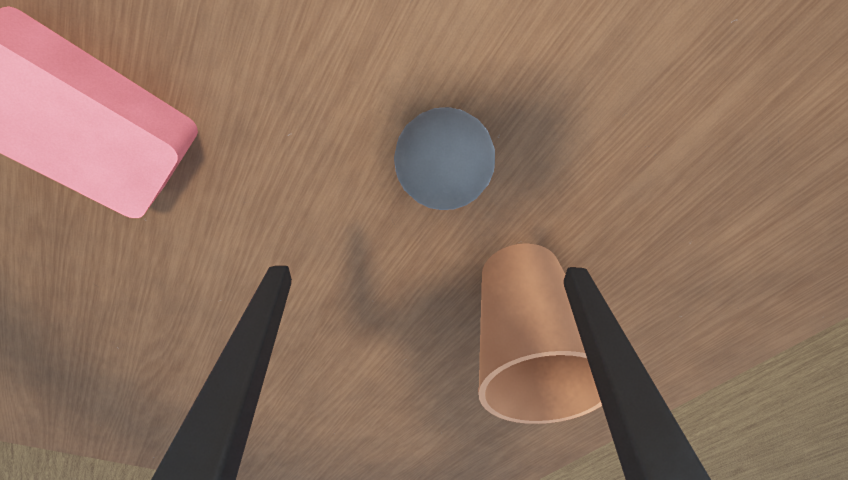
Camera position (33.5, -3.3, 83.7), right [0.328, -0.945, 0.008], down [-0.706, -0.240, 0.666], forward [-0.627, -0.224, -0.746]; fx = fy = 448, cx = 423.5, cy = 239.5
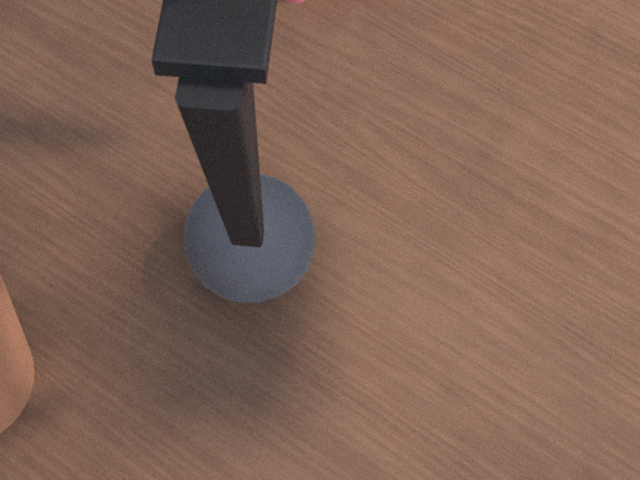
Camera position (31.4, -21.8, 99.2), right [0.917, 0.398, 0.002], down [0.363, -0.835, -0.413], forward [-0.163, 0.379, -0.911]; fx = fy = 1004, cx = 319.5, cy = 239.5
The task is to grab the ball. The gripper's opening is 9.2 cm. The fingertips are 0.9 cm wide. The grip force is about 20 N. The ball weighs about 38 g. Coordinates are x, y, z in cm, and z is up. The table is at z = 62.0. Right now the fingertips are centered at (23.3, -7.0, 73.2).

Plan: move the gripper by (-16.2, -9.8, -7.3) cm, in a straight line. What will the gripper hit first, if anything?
The cup

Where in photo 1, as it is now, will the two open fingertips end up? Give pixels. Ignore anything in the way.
(416, 377) and (541, 377)

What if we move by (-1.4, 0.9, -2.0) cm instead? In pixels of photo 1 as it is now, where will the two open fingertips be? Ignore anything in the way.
(271, 254) and (513, 255)

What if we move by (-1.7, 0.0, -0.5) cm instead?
(286, 293) and (537, 294)

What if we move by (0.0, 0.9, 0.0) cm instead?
(262, 267) and (541, 268)

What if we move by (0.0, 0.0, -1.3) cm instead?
(297, 246) and (555, 248)
